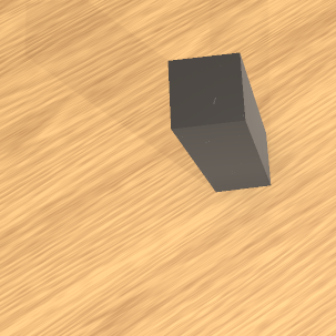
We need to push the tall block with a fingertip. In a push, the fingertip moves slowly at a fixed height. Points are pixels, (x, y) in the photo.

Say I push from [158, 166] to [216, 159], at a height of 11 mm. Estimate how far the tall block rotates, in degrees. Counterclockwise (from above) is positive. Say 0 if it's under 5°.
0

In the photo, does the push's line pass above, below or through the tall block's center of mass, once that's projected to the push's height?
Through it

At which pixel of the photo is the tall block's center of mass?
[226, 131]

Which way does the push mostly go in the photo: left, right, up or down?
right
